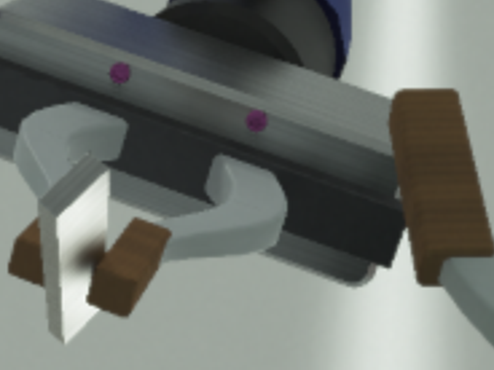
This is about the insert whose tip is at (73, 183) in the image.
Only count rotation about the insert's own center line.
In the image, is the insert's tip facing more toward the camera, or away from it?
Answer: toward
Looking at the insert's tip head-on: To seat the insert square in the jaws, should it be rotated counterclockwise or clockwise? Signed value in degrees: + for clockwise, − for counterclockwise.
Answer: -21.0
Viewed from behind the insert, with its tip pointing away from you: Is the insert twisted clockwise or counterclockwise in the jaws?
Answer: counterclockwise
